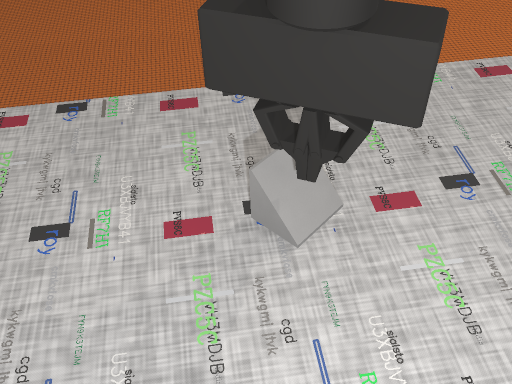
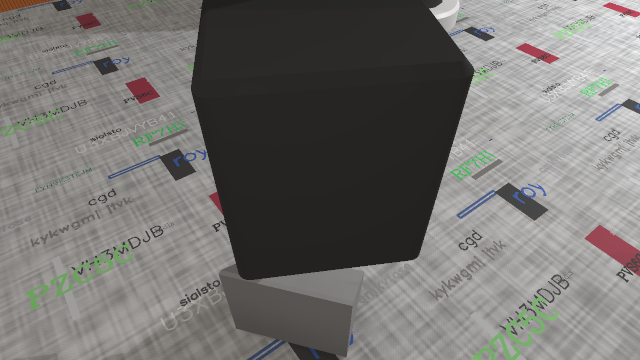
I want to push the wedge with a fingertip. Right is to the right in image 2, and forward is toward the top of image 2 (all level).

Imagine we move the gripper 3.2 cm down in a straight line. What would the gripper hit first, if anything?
The wedge
